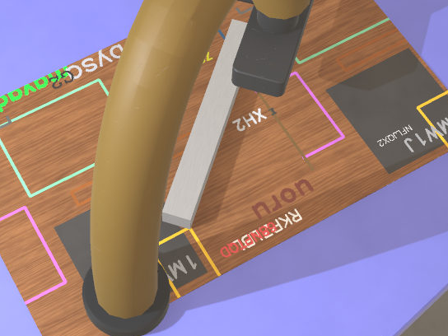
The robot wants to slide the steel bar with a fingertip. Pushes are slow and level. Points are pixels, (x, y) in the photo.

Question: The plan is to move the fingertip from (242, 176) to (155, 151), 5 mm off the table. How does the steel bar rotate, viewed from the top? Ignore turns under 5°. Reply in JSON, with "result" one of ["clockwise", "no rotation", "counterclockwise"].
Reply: {"result": "clockwise"}
